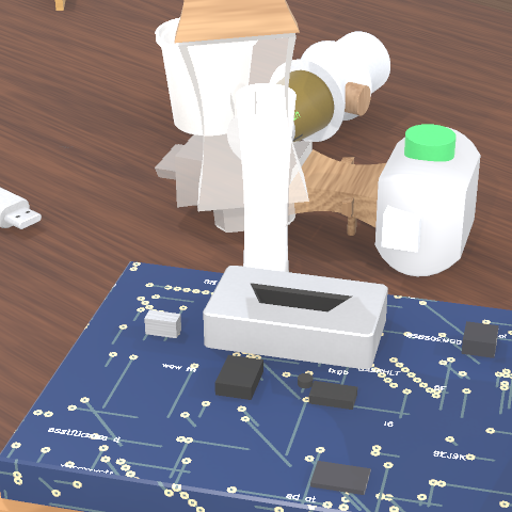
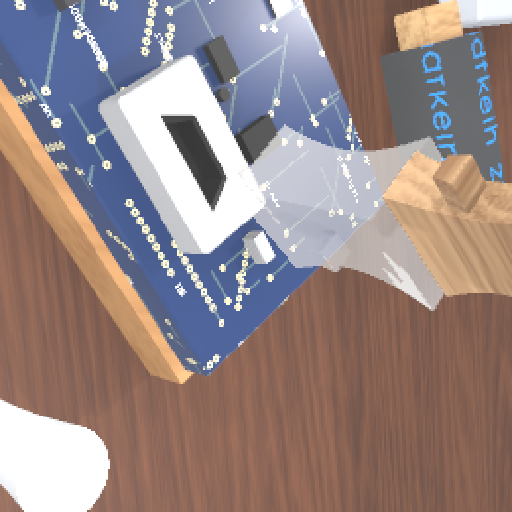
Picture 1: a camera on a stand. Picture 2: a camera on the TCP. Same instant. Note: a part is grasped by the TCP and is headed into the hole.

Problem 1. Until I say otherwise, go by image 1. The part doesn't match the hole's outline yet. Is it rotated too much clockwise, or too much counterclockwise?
It's rotated too much counterclockwise.
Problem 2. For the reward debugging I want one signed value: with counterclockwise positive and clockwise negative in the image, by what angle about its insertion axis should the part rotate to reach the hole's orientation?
-16°
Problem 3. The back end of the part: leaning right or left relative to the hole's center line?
left
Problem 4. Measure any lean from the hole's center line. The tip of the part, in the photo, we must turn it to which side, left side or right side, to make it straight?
left
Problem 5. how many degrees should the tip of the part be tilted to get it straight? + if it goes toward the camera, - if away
-8°
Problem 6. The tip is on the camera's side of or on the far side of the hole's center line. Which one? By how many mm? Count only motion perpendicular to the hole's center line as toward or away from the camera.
3.0 mm to the far side
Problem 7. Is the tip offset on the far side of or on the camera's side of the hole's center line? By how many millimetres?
3.0 mm to the far side
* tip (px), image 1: (255, 226)
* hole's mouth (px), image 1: (297, 298)
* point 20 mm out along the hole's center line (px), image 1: (298, 218)
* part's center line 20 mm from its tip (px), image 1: (247, 137)
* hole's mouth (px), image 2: (199, 156)
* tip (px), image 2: (265, 194)
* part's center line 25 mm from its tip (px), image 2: (354, 212)
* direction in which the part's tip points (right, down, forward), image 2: [-0.63, -0.22, 0.74]
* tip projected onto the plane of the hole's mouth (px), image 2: (217, 196)
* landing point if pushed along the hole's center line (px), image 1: (256, 291)
